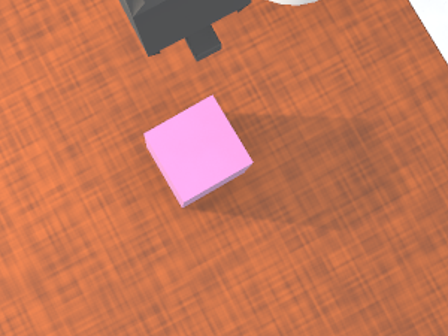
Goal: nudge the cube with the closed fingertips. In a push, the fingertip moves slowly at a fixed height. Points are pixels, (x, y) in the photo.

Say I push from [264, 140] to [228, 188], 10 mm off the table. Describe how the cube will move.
It slides, and turns clockwise by about 25° (seen from above).

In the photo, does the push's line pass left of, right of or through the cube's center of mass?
Right of it

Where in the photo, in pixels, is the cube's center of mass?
[196, 154]

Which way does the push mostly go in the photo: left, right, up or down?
down
